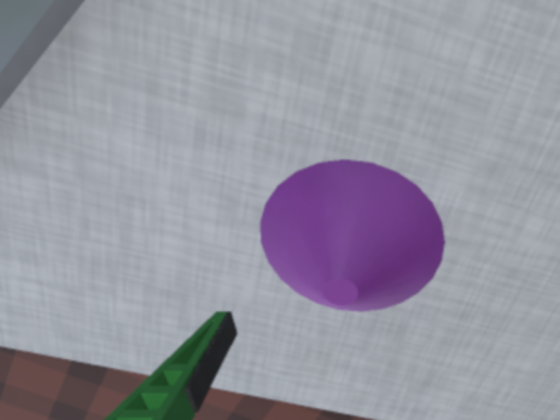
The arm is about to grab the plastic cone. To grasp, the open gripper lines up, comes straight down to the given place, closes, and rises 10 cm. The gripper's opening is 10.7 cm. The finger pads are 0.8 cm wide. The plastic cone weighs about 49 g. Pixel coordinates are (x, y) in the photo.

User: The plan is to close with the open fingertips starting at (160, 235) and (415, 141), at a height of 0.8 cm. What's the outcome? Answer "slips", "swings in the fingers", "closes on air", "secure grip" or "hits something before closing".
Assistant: closes on air
